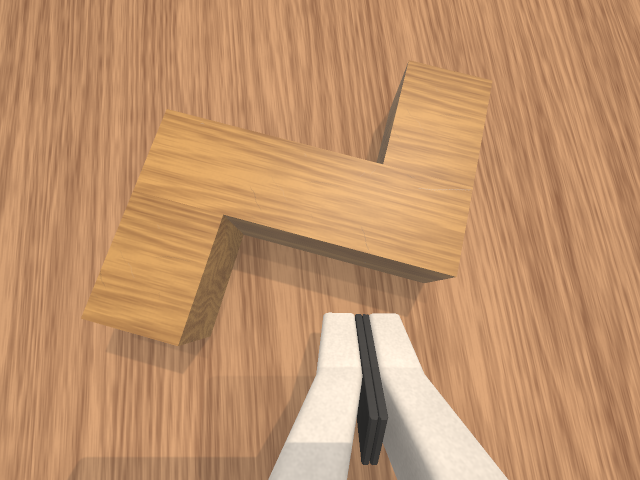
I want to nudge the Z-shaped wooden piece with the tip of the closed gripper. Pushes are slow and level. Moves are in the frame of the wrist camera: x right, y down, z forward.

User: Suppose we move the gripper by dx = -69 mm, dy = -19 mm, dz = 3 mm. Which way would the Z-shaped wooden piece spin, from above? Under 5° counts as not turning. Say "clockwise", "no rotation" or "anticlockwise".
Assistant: clockwise

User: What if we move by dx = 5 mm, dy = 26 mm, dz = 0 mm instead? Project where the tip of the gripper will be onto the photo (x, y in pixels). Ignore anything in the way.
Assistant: (374, 418)

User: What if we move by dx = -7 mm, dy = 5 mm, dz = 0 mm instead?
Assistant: (336, 351)

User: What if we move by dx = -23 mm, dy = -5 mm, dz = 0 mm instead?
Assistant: (286, 322)
